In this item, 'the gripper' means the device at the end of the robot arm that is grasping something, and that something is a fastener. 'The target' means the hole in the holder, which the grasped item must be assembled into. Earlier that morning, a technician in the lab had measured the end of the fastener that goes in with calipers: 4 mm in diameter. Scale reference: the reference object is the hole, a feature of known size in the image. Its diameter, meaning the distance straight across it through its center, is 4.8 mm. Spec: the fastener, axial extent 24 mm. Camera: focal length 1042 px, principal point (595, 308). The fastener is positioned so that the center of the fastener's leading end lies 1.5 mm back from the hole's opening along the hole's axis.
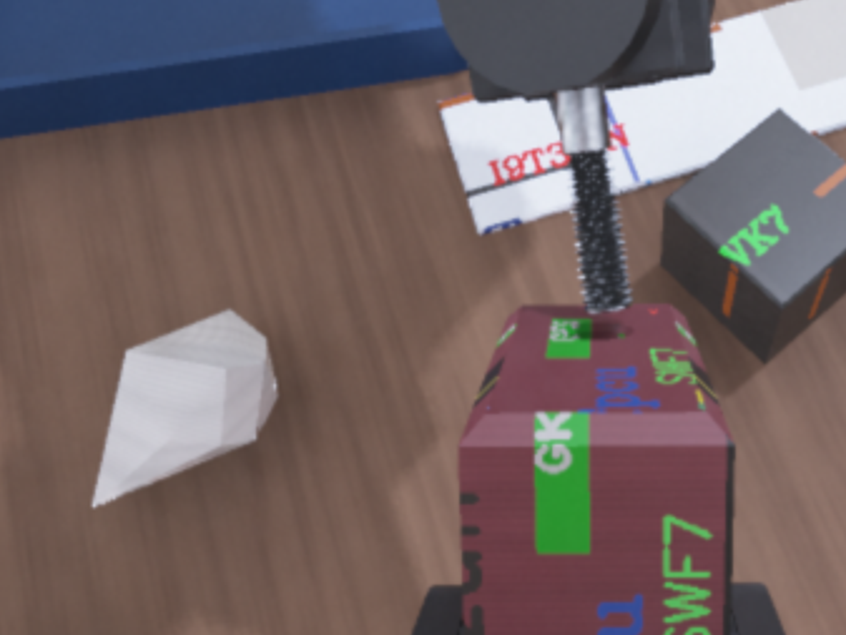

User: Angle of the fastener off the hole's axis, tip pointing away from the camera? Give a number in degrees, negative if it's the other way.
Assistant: -3

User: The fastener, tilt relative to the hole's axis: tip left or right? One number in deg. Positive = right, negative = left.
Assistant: 7

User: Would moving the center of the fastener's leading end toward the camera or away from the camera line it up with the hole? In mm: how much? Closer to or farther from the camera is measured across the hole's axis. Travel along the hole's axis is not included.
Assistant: Toward, 1 mm
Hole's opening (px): (595, 331)
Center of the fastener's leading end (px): (608, 308)
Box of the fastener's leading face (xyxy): [583, 303, 633, 313]
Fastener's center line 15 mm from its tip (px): (582, 115)
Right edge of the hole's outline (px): (626, 330)
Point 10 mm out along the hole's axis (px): (594, 201)
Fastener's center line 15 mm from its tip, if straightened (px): (607, 113)
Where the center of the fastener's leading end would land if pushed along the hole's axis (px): (608, 327)
